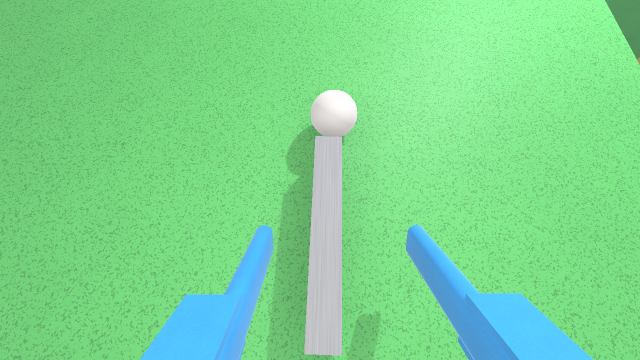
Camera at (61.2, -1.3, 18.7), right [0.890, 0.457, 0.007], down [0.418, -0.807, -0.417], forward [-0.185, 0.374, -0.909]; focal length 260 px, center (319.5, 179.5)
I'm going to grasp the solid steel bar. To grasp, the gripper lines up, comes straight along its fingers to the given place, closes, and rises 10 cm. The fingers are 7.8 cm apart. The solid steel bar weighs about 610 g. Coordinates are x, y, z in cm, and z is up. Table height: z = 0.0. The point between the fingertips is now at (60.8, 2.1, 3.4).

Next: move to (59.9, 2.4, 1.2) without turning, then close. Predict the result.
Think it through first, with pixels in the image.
Open fingertips: (268, 237) and (384, 236)
Their height above the table: 1.2 cm
Way in: clear.
The fingers overlap it by 3.3 cm from their tips.
Width at the pads: 1.8 cm
Once gripped, the pads press on it head-on.
Weight: about 610 g
Center of mass: (325, 232)
The pads can hold that.
Answer: It's held firmly, and lifts cleanly.

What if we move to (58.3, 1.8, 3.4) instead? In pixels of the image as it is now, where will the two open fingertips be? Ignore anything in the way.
(234, 225) and (364, 225)

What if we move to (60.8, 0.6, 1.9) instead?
(264, 266) and (390, 266)

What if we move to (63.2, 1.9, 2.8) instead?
(307, 262) and (439, 262)

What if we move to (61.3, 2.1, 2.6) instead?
(282, 245) and (409, 245)
